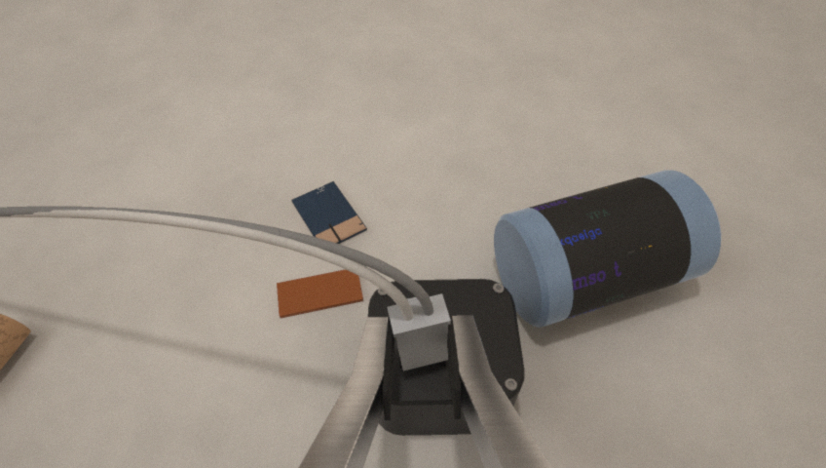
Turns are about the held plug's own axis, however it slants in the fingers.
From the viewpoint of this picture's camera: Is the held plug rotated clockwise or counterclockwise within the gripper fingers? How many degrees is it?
13° counterclockwise
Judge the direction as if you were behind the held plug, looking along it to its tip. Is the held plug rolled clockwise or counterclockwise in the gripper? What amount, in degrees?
13° counterclockwise
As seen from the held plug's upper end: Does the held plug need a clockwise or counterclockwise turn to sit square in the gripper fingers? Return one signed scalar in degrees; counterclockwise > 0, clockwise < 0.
-13
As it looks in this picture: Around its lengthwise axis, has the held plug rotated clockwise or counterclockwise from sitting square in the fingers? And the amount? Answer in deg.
13° counterclockwise
